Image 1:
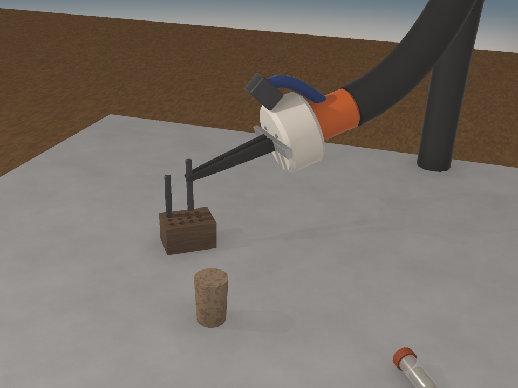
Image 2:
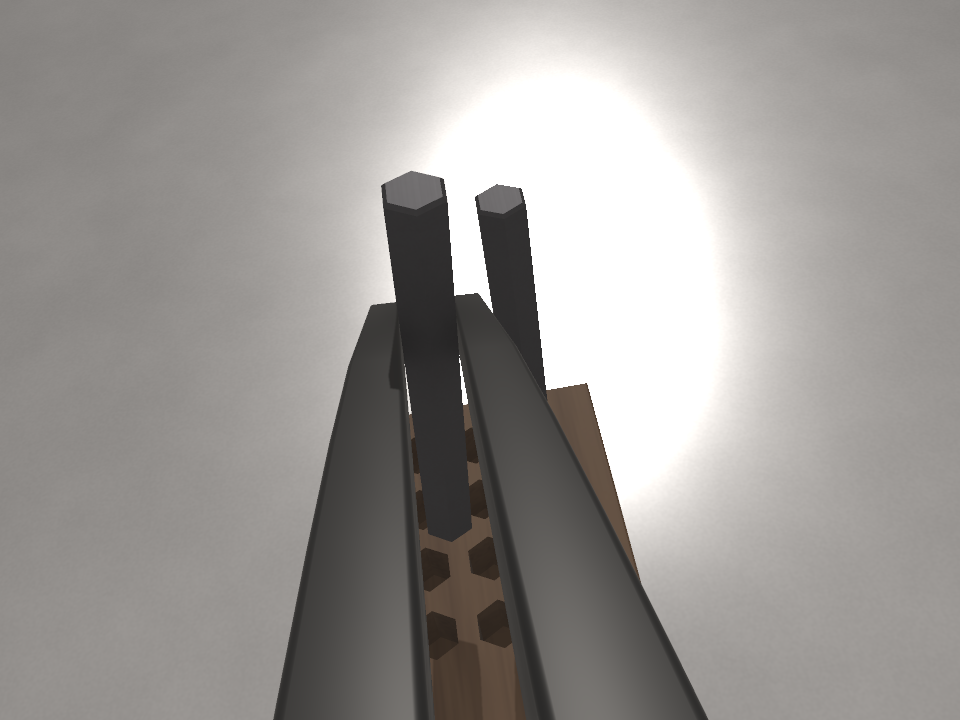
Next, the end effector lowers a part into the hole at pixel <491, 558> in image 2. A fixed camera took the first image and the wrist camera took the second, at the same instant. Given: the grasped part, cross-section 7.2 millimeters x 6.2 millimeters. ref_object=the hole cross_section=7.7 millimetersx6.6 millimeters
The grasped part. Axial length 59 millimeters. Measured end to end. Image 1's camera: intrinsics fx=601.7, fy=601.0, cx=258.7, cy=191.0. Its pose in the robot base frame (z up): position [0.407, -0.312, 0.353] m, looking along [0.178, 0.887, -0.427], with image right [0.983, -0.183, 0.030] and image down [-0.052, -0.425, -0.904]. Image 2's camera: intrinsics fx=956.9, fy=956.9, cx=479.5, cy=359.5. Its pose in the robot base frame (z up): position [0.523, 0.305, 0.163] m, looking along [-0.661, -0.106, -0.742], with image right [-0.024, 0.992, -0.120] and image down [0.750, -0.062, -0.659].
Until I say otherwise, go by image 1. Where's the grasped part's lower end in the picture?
(190,210)
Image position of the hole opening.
(189,217)
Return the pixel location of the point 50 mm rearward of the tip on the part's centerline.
(188,167)
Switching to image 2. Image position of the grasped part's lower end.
(449,522)
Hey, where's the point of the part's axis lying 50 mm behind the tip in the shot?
(420,258)
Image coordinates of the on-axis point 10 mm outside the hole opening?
(483,523)
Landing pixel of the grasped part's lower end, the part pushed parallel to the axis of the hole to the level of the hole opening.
(460,564)
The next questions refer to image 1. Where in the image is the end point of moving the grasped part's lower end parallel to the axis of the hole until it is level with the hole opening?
(191,219)
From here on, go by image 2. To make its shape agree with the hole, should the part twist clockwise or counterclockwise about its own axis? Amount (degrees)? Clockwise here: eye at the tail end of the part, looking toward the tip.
0.0 deg
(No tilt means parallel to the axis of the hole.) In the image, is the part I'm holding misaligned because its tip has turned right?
No
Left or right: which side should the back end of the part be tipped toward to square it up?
Left
